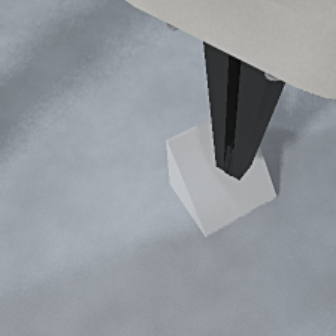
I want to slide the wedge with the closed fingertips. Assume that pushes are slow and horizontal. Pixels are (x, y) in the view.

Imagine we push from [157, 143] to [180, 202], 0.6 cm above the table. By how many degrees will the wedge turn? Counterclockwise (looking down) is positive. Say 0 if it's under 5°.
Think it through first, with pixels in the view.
In the view, it goes mostly down.
The center of mass is at [218, 169]. Projected to the push's height, it's at [217, 178].
The push's line passes left of the center of mass.
Pushing down, left of the center of mass, turns it counterclockwise.
Answer: 41
